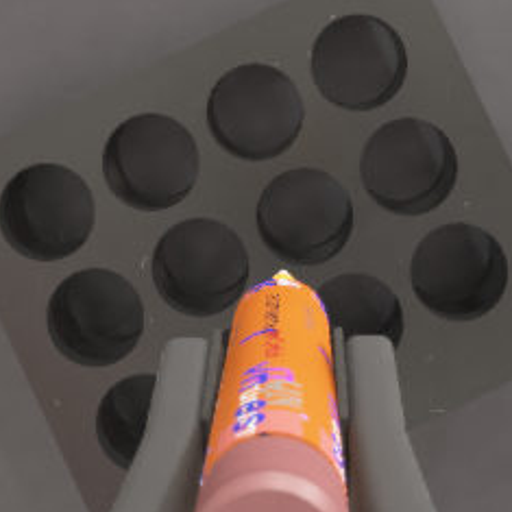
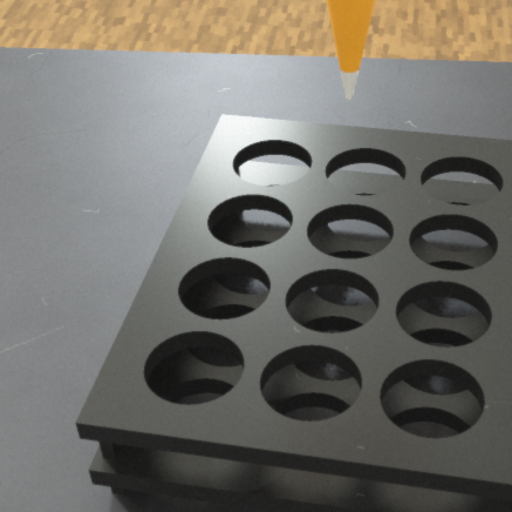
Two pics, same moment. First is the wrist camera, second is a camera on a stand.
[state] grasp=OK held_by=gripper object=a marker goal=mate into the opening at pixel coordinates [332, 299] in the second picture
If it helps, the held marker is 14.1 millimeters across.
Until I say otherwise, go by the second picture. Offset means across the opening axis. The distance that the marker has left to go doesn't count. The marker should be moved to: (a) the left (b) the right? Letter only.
a

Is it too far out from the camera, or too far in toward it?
Too far out from the camera, 20.2 mm.

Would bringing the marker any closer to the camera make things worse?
No

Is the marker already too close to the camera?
No
